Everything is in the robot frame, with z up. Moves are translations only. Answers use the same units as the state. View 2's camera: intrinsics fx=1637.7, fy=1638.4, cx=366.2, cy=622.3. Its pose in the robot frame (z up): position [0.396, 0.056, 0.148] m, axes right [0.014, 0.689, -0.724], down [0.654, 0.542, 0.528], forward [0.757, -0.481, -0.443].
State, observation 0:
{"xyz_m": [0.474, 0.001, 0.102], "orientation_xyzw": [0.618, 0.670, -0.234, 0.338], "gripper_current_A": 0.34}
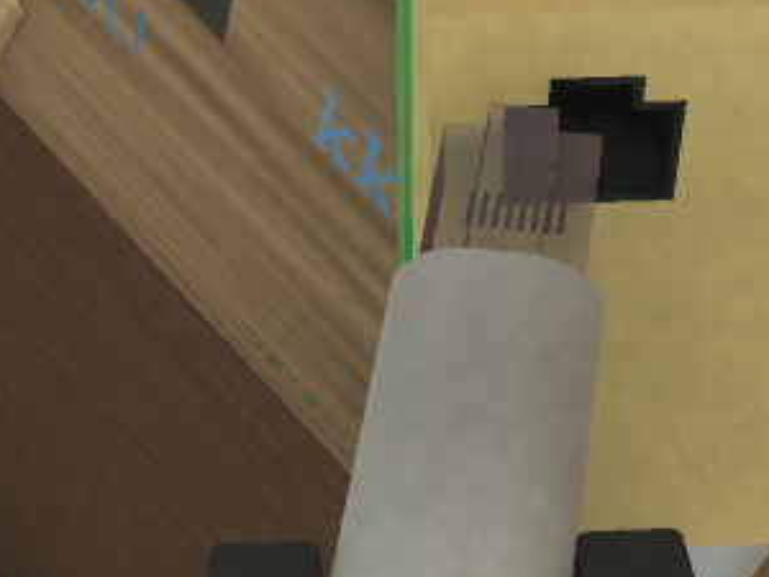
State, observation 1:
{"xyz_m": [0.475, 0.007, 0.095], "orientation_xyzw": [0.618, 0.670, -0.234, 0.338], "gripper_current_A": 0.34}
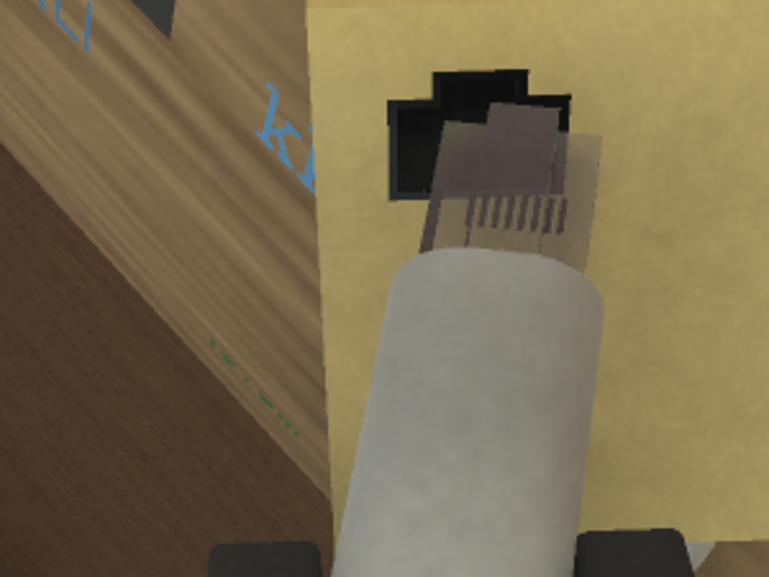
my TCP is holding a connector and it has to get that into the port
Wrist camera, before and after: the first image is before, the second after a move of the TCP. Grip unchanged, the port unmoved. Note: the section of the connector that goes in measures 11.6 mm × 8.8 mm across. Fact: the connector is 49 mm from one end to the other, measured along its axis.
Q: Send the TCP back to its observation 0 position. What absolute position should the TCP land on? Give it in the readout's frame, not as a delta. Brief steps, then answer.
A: Now at [0.475, 0.007, 0.095]
Move by [-0.001, -0.006, 0.007]
x: 0.475 - 0.001 = 0.474
y: 0.007 - 0.006 = 0.001
z: 0.095 + 0.007 = 0.102
So: [0.474, 0.001, 0.102]
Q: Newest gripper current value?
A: 0.34 A
